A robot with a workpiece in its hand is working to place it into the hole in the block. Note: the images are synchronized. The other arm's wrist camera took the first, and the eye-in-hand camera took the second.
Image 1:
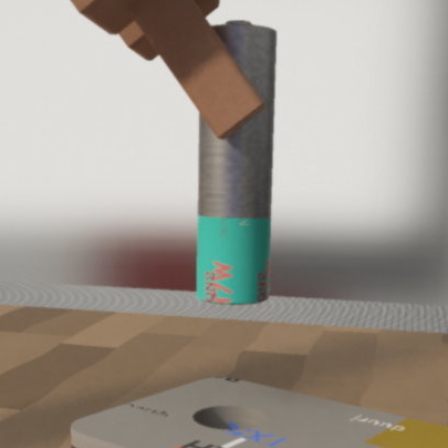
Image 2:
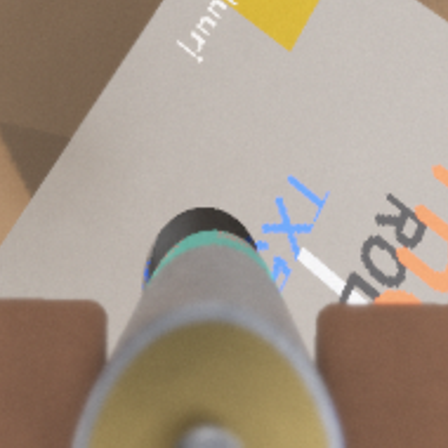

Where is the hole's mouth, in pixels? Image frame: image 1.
(230, 417)

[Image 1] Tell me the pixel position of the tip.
(232, 298)

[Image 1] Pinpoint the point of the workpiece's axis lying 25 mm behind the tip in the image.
(235, 169)

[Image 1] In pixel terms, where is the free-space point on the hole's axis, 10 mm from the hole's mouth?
(231, 370)

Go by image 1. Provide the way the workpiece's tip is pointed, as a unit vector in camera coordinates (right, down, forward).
[-0.02, 0.97, 0.24]

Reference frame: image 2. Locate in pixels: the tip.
(211, 319)

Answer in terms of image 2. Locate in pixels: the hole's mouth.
(203, 285)

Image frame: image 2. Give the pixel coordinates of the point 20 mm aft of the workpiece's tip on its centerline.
(211, 362)

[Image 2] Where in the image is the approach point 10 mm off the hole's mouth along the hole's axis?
(202, 296)

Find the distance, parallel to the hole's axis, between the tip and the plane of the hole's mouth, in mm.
25 mm

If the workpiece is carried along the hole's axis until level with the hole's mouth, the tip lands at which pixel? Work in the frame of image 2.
(212, 286)

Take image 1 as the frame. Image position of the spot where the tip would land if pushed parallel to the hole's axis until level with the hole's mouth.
(230, 419)

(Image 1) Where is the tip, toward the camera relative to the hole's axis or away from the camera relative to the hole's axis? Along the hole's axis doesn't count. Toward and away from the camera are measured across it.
toward
